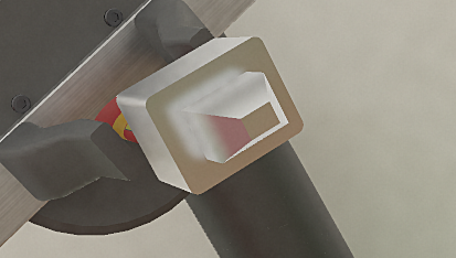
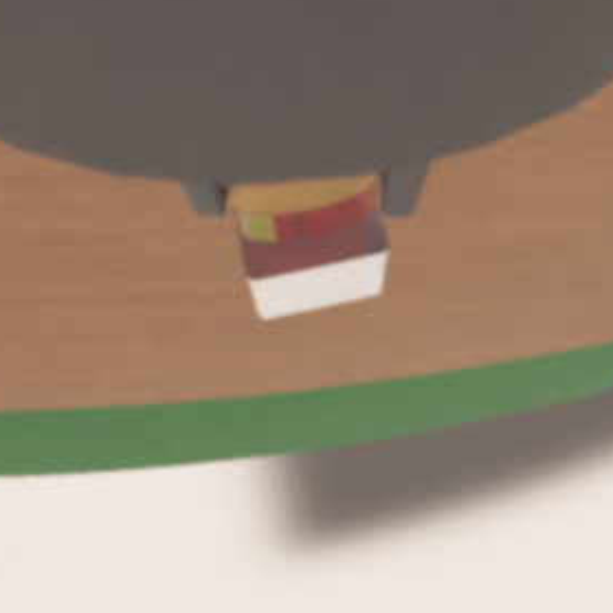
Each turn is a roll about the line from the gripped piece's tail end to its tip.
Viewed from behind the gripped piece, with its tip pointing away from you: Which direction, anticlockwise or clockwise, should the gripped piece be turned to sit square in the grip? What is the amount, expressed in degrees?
Clockwise, 14°
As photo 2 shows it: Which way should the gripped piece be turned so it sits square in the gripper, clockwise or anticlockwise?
Clockwise
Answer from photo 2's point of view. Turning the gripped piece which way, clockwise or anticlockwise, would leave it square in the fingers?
Clockwise
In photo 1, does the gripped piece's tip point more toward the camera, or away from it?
Toward
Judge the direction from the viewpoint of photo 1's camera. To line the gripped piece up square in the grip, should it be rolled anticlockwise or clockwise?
Anticlockwise
